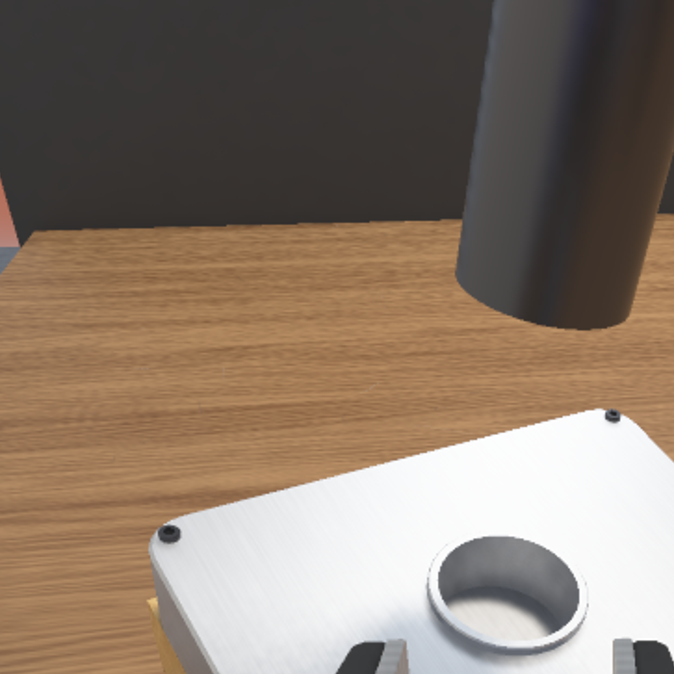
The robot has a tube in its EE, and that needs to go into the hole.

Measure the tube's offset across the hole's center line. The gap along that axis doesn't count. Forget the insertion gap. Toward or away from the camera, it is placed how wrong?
Too far away from the camera
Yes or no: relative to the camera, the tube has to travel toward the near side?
Yes
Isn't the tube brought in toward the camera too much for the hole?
No
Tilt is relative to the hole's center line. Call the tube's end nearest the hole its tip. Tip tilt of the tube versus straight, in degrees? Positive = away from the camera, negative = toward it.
-8°
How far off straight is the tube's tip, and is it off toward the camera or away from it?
8°, toward the camera
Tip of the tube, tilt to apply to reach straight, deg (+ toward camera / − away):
-8°
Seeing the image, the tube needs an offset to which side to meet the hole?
The right
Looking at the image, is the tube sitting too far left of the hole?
Yes
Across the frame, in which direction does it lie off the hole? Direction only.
left
